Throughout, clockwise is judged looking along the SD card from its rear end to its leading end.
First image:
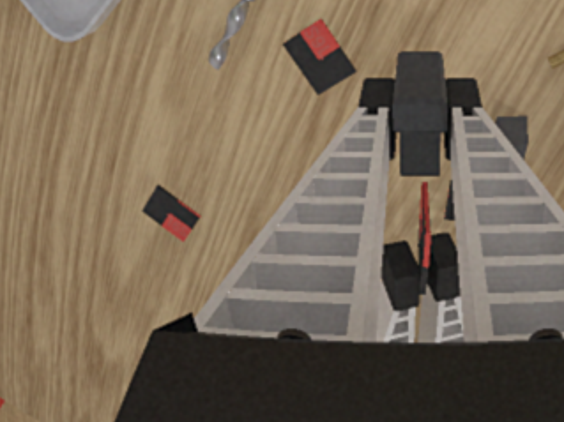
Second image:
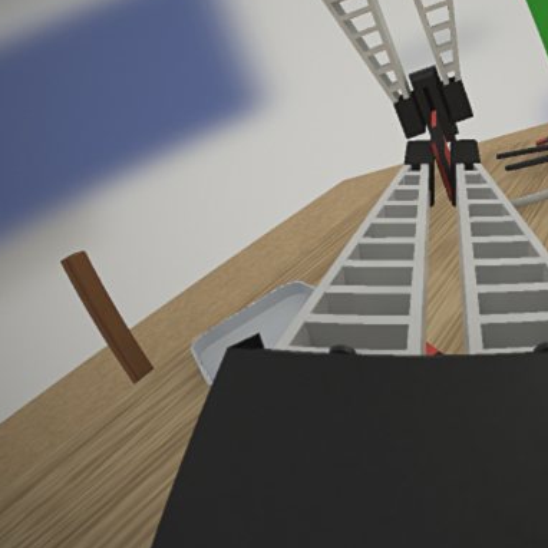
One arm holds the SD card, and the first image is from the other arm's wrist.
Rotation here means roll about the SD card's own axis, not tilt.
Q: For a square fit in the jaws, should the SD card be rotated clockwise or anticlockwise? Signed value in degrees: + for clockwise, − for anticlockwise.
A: 16

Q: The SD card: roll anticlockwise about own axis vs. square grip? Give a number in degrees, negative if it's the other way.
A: 16
